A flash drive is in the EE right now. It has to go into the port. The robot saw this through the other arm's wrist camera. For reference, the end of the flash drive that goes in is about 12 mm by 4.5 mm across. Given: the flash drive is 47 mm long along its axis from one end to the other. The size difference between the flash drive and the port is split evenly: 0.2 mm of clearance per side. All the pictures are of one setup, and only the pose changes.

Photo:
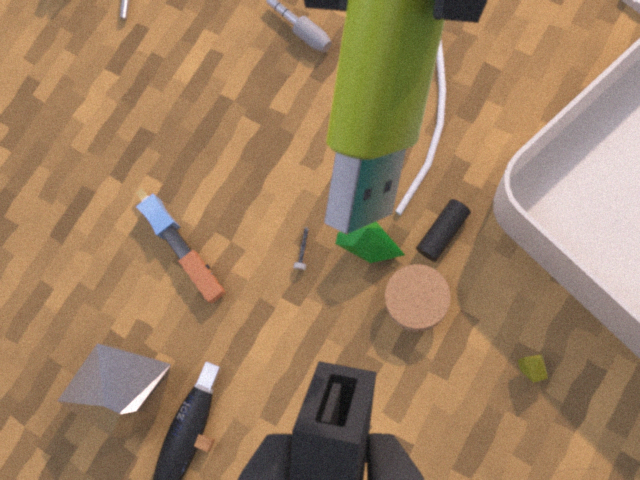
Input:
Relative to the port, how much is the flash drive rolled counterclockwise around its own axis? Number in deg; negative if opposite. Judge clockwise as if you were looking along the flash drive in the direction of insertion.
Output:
-27
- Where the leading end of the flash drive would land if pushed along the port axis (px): (344, 378)

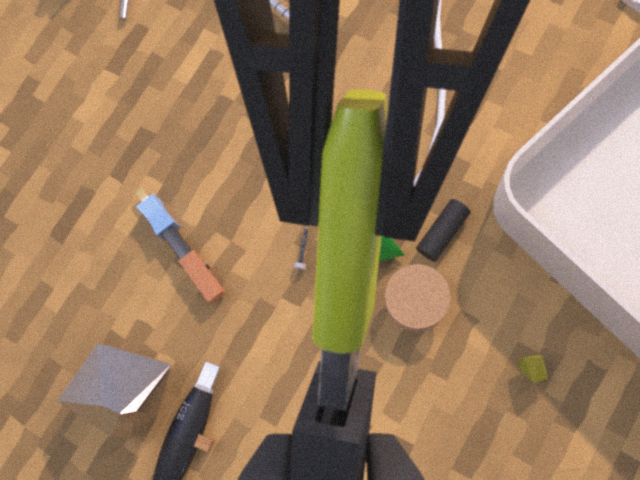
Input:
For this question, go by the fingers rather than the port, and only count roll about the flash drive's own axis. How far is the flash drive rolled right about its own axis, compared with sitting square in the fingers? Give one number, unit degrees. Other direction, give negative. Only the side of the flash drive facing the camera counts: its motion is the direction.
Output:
0
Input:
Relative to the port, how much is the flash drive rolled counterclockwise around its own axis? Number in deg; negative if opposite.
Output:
0
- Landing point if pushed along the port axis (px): (337, 398)

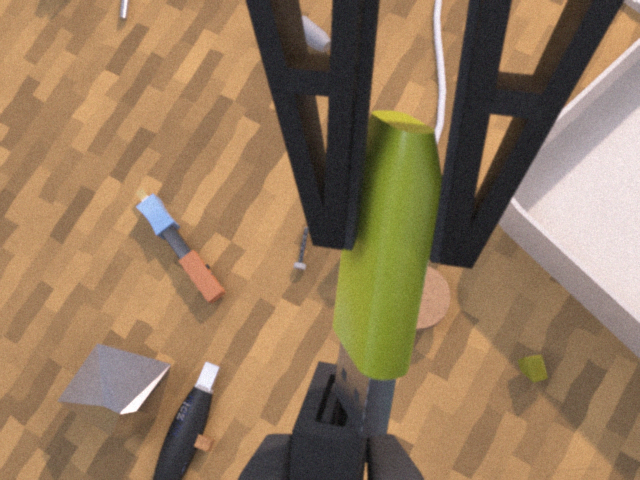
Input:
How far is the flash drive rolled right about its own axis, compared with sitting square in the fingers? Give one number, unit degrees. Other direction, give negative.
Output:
+30
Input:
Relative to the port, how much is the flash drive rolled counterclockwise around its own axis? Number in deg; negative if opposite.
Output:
+32
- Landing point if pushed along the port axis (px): (358, 416)

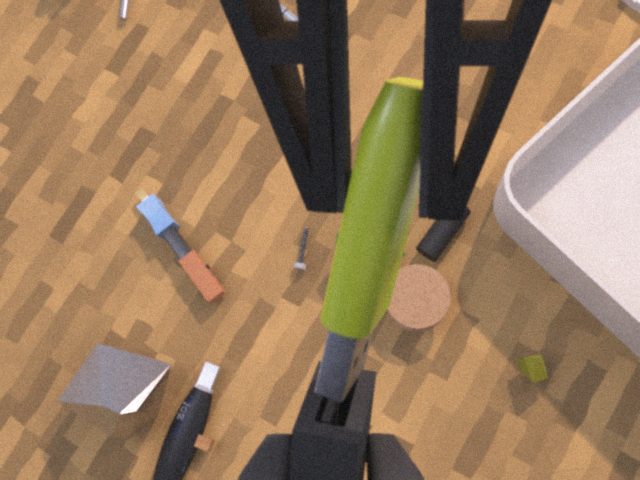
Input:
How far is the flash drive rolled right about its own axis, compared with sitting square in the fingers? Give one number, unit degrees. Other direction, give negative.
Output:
-8
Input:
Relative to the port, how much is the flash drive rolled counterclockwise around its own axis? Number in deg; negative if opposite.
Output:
-9
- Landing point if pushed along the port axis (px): (337, 406)

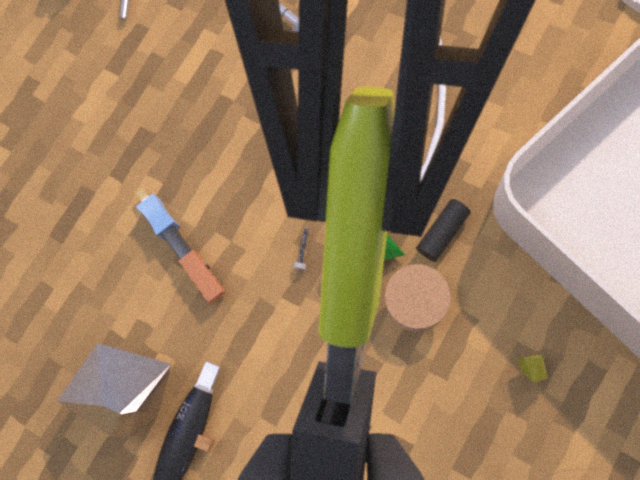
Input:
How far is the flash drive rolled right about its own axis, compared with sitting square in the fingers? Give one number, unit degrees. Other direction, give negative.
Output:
0
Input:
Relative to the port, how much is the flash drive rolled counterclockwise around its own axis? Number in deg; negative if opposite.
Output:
0
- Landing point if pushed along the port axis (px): (342, 393)
